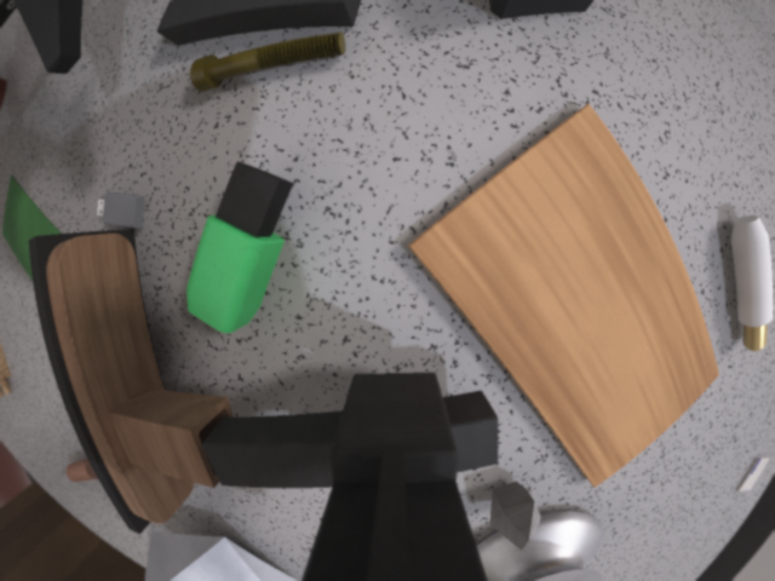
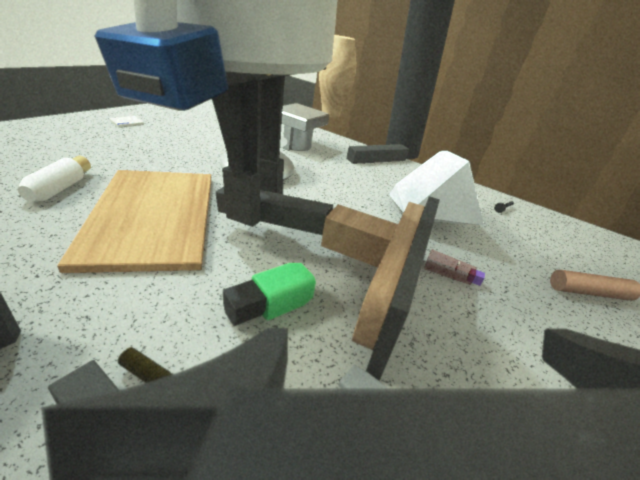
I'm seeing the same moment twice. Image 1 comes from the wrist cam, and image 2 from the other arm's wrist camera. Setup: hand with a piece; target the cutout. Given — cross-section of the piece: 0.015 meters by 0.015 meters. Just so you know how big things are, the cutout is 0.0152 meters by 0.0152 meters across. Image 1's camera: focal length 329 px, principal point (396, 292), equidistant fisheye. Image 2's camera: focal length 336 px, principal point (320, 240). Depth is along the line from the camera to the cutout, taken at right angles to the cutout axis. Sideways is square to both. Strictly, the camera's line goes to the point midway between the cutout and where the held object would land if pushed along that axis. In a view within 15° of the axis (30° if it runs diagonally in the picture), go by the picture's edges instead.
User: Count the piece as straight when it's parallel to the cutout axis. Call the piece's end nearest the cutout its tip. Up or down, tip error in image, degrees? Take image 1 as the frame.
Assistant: Down 7°
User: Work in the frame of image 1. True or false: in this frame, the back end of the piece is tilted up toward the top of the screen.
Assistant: True
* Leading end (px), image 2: (328, 220)
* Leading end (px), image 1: (222, 451)
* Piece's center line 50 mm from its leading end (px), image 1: (399, 442)
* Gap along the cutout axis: 1.3 mm
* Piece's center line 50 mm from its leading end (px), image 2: (254, 204)
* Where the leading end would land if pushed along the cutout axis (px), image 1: (218, 450)
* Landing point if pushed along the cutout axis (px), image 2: (330, 220)
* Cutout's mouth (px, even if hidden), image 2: (329, 224)
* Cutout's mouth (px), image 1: (220, 441)
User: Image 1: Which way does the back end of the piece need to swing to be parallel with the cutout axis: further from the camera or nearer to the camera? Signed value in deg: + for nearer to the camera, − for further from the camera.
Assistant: 3
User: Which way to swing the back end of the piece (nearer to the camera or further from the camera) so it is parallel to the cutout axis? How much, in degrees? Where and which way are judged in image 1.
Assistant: Nearer, 3°
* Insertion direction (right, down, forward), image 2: [0.91, 0.33, -0.24]
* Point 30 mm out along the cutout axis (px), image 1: (316, 452)
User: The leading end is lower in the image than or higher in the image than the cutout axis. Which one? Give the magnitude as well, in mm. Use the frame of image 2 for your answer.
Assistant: Higher, 2.6 mm
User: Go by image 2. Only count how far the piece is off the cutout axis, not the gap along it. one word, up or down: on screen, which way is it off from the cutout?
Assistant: up
